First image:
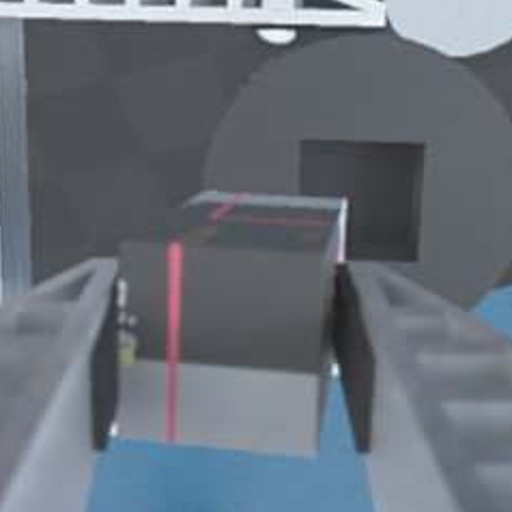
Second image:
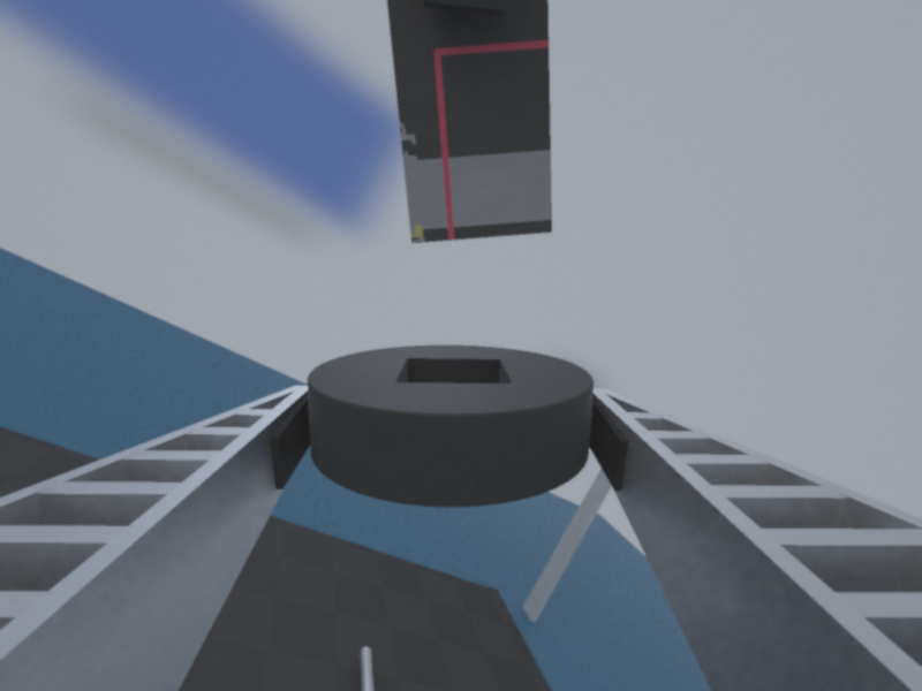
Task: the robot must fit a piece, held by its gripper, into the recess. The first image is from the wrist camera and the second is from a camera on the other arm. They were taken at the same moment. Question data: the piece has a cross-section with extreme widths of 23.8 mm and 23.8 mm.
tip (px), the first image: [273, 262]
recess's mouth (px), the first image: [359, 201]
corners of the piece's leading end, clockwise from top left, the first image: [207, 190], [346, 197], [339, 336], [203, 325]
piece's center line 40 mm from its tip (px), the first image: [229, 329]
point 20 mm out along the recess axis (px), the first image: [366, 226]
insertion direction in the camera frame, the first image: [0.07, -0.21, 0.98]
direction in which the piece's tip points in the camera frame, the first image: [0.16, -0.11, 0.98]
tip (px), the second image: [477, 235]
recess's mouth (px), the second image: [453, 369]
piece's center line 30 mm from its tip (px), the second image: [467, 60]
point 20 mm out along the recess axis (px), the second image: [454, 286]
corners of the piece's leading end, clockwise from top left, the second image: [411, 243], [420, 237], [528, 229], [552, 232]
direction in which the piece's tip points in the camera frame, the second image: [0.07, 0.96, 0.27]
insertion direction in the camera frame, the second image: [-0.02, 0.98, 0.18]
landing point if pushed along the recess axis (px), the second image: [474, 388]
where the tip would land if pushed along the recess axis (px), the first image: [279, 218]
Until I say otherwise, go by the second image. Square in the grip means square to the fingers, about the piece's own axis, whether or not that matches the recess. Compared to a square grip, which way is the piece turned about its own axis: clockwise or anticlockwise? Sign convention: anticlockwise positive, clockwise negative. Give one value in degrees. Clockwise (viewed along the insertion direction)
-1
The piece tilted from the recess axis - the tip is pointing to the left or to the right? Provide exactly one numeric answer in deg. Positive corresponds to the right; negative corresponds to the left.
+5
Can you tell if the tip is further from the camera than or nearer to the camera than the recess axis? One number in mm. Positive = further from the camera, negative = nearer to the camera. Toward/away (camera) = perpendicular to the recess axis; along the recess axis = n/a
-16.1
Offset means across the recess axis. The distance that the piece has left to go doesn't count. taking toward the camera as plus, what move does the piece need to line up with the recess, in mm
-16.1 mm
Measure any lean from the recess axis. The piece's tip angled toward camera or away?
away
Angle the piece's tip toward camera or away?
toward
